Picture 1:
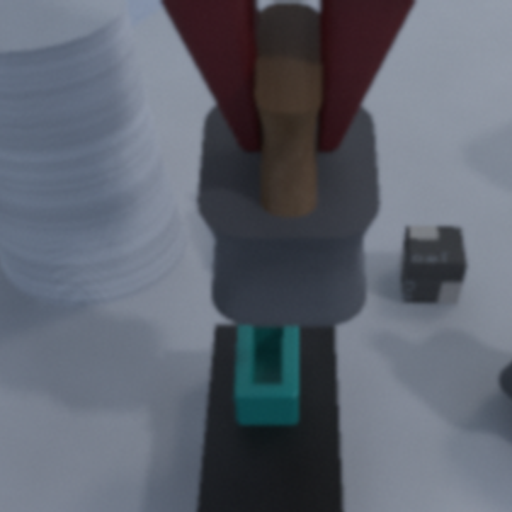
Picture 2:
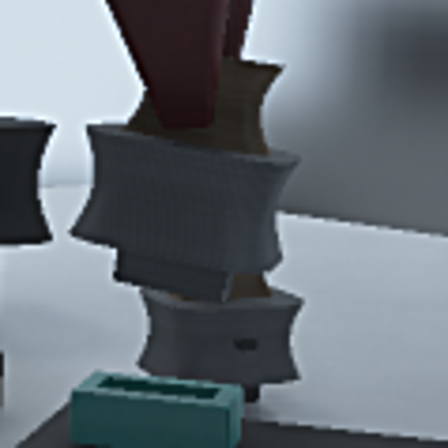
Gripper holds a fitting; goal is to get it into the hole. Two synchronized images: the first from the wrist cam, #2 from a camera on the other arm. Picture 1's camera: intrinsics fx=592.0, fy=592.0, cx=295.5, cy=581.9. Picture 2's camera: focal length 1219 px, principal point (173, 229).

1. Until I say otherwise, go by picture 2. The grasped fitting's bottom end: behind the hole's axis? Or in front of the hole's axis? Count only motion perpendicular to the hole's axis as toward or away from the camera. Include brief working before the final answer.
Picture 2: leading end at (171, 289), hole at (158, 388)
Picture 1: leading end at (289, 289), hole at (267, 352)
Let g be the gap along the axis, d the offset away from picture 2's camera, and s the offset to the right in picture 2
s ≈ 1.4 mm
In picture 2 it looks 16.2 mm out along the axis: 0.96 g + 0.27 d = 16.2
In picture 1 it looks 5.0 mm across the axis (right is positive): 0.99 d + 0.17 s = 5.0
Solving: g = 15.5 mm, d = 4.8 mm
Final answer: Behind

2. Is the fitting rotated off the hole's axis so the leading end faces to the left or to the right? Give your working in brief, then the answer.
Leading end at (171, 289)
20 mm back along its center line: (191, 170)
If it were straight, that would be at (176, 168)
The difference has a component of 14.8 px to the right
At about 6.16 px/mm, that's 14.8 / 6.16 = 2.4 mm
Its back end leans asin(2.4 / 20) = 7° that way, so its leading end points to the left
Final answer: Left

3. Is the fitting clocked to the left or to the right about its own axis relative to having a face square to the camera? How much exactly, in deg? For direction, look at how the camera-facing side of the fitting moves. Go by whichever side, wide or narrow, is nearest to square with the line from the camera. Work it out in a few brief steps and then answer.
Across its leading end, its midline runs from (120, 278) to (223, 300)
Square to the camera, that would run from (118, 280) to (224, 298)
So it's rolled about 12° to the left
Final answer: 12° left

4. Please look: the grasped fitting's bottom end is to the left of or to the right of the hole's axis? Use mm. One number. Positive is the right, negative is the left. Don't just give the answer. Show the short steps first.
Leading end at (171, 289), hole at (158, 388)
Gap along the axis ≈ 15.5 mm
Pushed straight in, it lands at (167, 380)
Its miss has a component of 8.6 px to the right
Scale that way ≈ 6.07 px/mm
Offset = 8.6 / 6.07 = 1.4 mm
Final answer: +1.4
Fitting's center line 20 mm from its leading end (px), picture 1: (289, 190)
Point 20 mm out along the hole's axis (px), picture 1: (262, 267)
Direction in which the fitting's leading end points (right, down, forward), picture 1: [-0.01, 0.36, 0.93]
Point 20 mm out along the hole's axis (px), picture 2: (163, 267)
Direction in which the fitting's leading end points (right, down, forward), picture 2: [-0.16, 0.97, 0.16]
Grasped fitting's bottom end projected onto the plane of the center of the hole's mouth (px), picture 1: (289, 353)
